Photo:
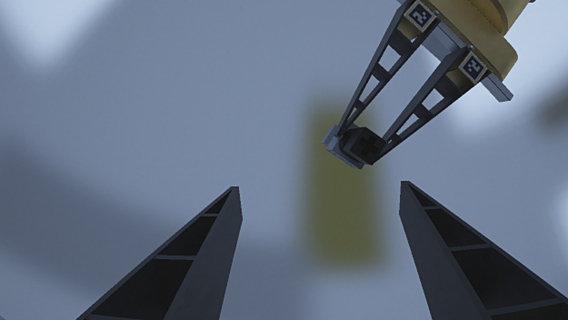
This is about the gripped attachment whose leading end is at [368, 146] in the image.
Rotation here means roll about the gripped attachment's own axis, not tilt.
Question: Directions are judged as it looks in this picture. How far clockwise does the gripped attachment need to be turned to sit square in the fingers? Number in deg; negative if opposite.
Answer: 7
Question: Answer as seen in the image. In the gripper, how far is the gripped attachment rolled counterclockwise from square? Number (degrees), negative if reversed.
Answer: 7
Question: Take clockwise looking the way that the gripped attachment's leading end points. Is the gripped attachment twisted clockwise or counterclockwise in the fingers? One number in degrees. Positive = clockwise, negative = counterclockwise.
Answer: 7
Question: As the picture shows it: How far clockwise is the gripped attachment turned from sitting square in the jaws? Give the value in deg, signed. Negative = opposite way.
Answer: -7
